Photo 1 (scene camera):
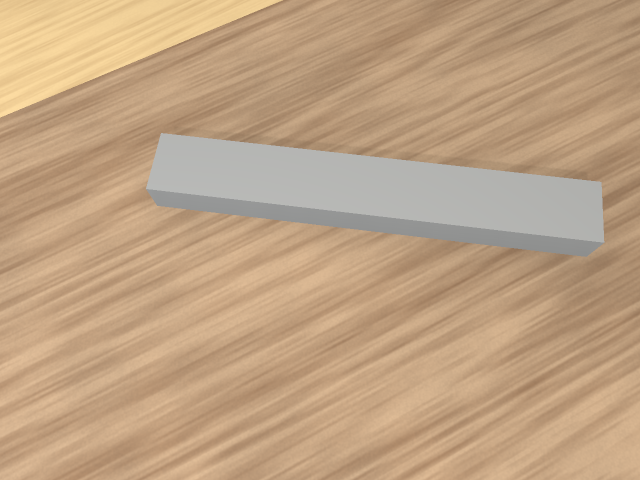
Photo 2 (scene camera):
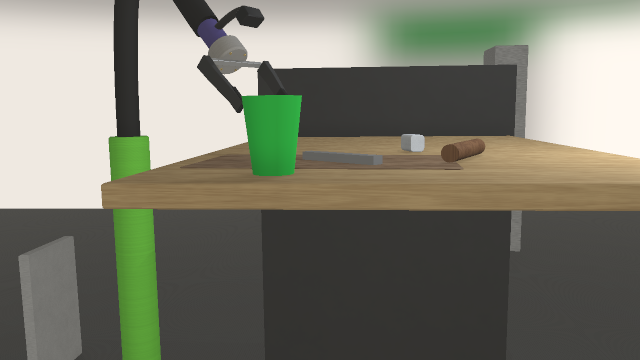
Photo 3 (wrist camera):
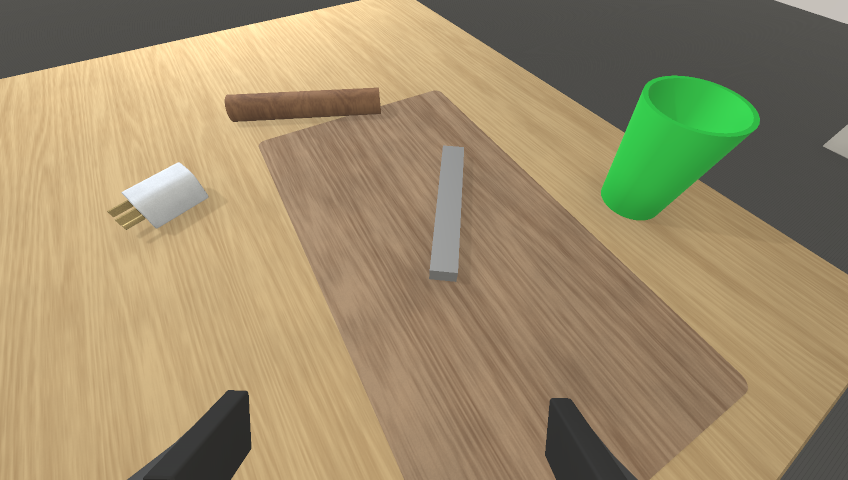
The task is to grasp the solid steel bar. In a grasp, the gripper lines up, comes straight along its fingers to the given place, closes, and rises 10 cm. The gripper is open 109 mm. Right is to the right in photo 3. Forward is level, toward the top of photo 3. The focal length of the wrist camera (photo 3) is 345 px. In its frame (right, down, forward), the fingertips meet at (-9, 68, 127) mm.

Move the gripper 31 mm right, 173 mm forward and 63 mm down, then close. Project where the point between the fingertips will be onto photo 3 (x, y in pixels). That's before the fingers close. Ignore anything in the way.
(448, 199)

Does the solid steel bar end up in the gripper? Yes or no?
Yes

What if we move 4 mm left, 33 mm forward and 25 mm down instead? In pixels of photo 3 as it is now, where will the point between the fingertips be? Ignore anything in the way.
(395, 355)

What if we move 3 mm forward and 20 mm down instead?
(401, 422)

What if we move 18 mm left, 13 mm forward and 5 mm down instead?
(355, 388)

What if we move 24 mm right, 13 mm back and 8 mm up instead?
(468, 462)
